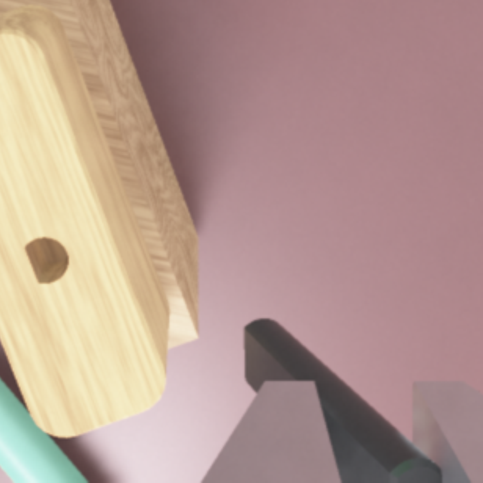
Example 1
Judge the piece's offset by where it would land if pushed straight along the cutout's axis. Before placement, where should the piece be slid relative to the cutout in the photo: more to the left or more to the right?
It should be slid more to the left.
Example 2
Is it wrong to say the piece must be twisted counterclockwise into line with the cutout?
No
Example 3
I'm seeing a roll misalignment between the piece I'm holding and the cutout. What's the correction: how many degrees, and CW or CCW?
20° CCW
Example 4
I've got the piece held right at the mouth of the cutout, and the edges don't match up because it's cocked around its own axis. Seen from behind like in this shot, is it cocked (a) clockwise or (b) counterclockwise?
a
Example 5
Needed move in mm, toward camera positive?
-12.2 mm
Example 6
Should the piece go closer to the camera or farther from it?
Farther
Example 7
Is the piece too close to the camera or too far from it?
Too close
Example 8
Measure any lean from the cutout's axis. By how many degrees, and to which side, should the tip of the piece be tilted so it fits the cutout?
18° to the right
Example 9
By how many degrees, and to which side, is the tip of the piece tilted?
18° to the left
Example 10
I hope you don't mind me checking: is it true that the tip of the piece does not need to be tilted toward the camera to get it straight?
No
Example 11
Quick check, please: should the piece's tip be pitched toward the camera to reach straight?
Yes
